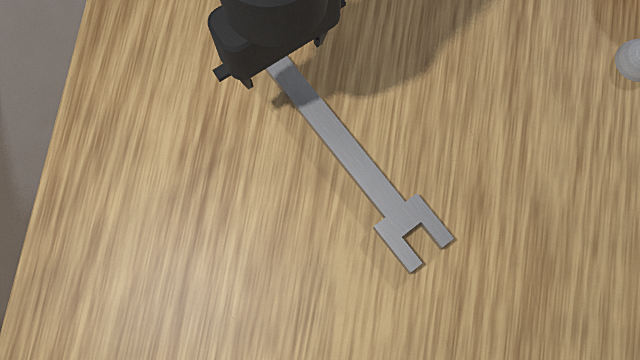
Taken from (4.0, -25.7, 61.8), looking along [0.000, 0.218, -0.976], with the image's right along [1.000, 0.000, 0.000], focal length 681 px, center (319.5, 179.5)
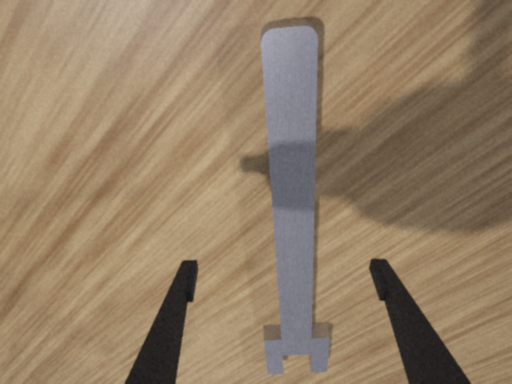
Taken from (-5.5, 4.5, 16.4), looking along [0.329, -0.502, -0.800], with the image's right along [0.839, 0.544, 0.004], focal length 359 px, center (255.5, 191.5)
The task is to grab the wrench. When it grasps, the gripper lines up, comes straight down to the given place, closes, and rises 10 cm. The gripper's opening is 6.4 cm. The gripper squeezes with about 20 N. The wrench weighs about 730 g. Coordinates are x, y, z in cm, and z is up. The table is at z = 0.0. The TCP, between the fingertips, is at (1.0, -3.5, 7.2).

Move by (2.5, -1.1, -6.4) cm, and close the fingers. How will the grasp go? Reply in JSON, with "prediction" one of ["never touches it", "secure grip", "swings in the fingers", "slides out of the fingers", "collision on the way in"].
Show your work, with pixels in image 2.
Open fingertips: (243, 204) and (358, 203)
Their height above the table: 0.9 cm
Way in: clear.
The fingers overlap it by 0.5 cm from their tips.
Width at the pads: 2.2 cm
Once gripped, the pads press on it head-on.
Weight: about 730 g
Center of mass: (294, 269), 5.6 cm horizontally from the middle of where it's gripped
That's more twist than the pads can resist.
Answer: {"prediction": "swings in the fingers"}

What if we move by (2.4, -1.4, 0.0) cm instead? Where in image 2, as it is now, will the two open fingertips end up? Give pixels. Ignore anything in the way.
(234, 305) and (388, 303)

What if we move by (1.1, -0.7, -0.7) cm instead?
(216, 270) and (373, 269)
